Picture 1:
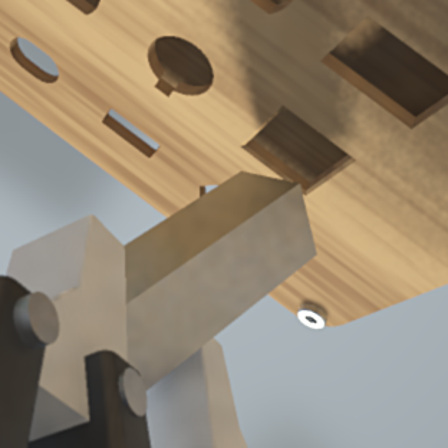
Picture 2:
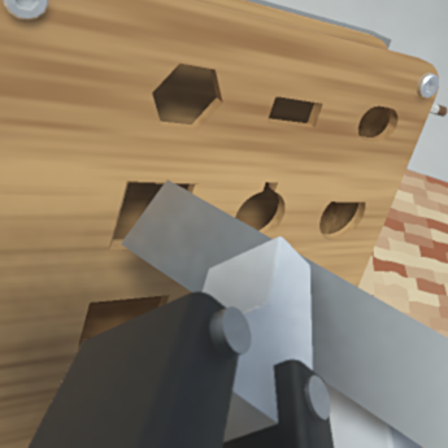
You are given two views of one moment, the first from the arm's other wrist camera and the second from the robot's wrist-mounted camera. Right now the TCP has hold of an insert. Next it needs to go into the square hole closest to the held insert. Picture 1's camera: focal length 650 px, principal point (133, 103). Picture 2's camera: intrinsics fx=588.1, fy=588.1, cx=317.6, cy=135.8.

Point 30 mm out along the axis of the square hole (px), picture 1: (224, 290)

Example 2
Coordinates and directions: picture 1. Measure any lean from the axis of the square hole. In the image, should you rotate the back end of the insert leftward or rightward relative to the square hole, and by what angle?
Rightward, 22°

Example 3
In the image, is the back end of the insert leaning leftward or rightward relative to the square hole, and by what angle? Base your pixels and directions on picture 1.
Leftward, 22°

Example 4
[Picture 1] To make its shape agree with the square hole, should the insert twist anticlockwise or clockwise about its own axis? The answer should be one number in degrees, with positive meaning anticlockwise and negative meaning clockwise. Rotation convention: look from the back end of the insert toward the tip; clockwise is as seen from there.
+35

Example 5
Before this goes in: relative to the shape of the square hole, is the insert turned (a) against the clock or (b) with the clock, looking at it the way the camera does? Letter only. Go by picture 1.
b
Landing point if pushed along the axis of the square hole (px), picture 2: (144, 198)
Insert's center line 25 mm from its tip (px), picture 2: (270, 291)
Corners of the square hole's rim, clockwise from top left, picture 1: (243, 146), (283, 109), (351, 159), (304, 193)
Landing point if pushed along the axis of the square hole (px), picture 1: (297, 172)
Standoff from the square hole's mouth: 1.0 cm

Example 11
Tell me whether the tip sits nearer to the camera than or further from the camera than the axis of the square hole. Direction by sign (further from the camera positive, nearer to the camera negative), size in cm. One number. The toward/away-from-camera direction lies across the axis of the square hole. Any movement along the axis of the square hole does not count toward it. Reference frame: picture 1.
+0.5

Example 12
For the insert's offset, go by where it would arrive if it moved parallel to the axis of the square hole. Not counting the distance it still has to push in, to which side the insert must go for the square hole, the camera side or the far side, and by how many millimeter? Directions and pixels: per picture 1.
To the camera side, 5 mm.
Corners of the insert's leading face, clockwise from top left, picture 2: (167, 179), (199, 208), (158, 267), (120, 244)
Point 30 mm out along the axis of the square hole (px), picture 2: (221, 312)
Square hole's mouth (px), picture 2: (154, 216)
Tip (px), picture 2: (162, 224)
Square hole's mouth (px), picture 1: (294, 152)

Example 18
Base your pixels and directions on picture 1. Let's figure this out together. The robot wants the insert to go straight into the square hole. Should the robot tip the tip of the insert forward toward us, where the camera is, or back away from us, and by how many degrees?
Forward toward us, 3 degrees.

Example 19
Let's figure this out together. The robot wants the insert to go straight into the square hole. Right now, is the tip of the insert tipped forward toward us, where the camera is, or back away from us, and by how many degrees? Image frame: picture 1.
Back away from us, 3 degrees.
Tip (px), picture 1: (278, 211)

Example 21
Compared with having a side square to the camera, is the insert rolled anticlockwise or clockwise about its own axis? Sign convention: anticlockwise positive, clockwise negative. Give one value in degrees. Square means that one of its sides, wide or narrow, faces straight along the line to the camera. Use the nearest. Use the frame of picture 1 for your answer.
-35
